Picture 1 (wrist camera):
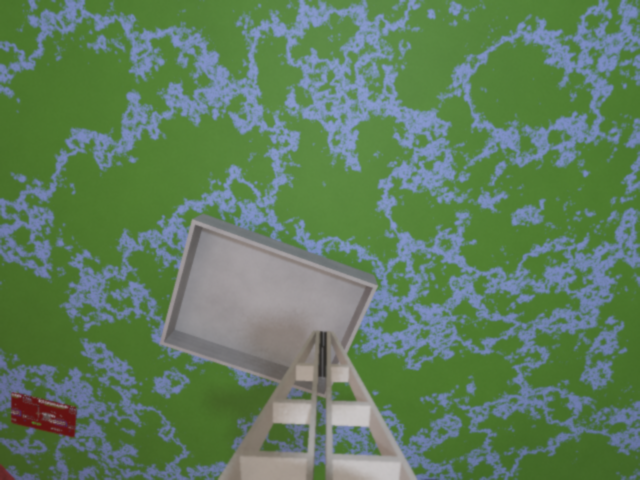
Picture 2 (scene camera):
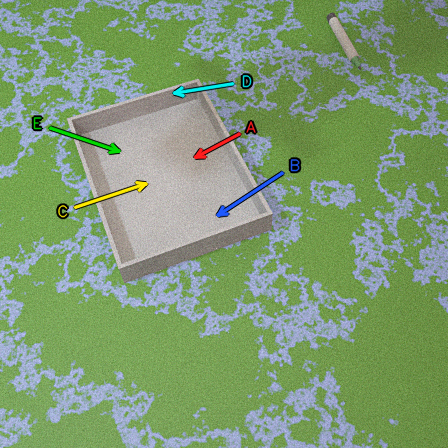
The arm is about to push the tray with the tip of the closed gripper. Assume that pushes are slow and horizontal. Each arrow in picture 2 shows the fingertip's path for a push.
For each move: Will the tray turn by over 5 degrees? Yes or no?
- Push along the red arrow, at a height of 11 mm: No
